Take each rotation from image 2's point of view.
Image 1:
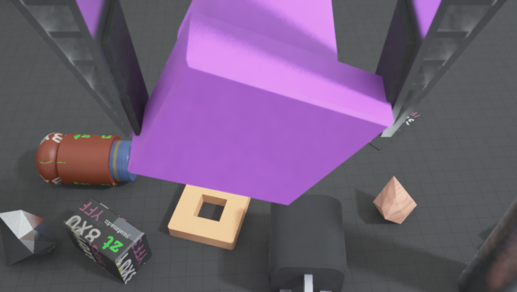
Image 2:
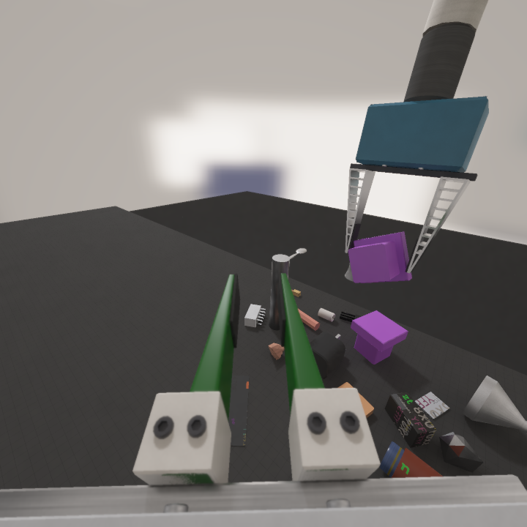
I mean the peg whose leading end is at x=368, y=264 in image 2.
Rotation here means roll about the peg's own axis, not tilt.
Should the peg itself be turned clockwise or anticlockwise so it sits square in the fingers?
clockwise
